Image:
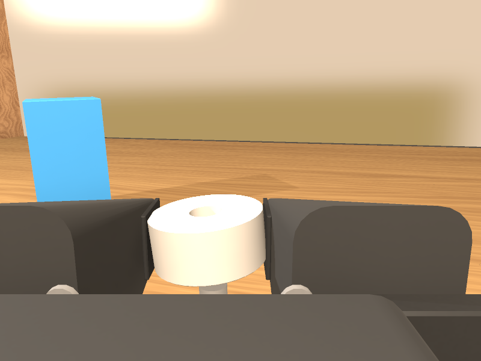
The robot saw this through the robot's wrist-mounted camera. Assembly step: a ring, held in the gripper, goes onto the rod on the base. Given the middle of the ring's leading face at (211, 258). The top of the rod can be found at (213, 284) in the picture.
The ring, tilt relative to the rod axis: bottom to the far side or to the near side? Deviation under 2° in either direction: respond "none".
none
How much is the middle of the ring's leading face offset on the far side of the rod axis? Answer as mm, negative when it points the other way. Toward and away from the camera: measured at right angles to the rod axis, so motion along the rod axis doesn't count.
0
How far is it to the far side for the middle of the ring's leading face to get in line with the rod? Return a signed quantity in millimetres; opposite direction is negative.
0
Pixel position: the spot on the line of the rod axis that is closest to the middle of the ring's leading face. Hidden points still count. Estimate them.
(211, 258)
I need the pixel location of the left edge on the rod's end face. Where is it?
(198, 285)
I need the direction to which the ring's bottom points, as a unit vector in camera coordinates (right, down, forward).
[0.09, 0.96, 0.25]
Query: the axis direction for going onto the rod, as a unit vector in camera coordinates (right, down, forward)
[0.02, 0.97, 0.24]
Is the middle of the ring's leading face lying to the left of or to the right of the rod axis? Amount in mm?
0 mm
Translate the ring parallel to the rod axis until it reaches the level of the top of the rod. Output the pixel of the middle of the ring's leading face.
(212, 284)
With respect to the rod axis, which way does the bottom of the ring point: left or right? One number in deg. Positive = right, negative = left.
+4
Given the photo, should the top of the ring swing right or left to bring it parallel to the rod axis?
Right
